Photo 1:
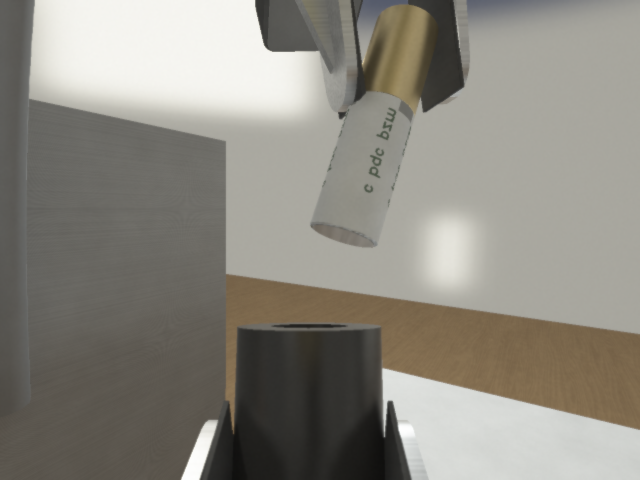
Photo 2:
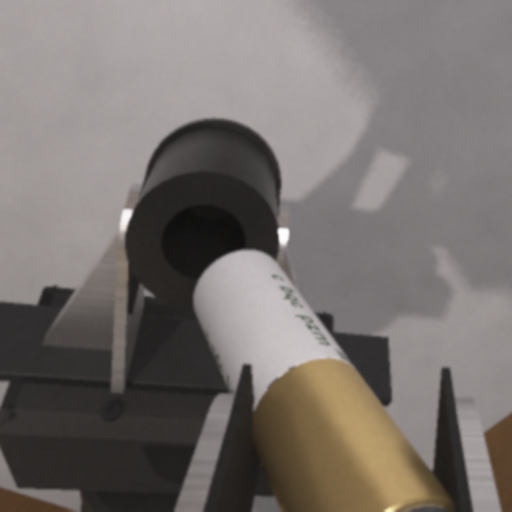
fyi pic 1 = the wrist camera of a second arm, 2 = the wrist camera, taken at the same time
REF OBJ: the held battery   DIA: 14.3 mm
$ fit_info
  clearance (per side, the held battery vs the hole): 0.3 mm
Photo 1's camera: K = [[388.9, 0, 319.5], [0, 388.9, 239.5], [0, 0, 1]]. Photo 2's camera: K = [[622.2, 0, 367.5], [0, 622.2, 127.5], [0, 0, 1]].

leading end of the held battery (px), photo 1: (342, 236)
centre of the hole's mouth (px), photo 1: (309, 325)
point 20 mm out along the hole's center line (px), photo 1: (310, 223)
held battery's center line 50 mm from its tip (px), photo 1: (407, 29)
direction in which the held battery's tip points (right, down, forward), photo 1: [-0.30, 0.94, -0.18]
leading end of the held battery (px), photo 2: (239, 291)
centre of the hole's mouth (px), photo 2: (204, 242)
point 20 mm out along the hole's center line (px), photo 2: (193, 300)
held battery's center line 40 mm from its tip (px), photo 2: (350, 484)
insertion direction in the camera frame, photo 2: [-0.17, -0.26, 0.95]
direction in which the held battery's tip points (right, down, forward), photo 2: [-0.46, -0.27, 0.85]
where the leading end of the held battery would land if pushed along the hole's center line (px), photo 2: (241, 242)
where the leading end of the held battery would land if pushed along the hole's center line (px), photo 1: (343, 325)
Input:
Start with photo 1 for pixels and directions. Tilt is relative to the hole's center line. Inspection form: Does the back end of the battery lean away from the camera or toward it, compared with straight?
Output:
The back end leans 2° away from the camera.
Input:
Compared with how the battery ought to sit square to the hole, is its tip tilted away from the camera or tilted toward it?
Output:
Toward it
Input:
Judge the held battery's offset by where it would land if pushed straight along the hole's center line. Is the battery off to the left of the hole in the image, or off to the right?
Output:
It's off to the right.
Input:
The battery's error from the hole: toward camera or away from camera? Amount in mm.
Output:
Away from camera, 1 mm.
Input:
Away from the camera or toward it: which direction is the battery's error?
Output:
Away from the camera.
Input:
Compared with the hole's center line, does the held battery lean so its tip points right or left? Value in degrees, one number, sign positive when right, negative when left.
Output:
-17
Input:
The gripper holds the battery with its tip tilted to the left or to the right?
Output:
The tip is tilted to the left.
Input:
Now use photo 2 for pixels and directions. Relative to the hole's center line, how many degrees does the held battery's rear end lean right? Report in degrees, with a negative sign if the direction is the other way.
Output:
18
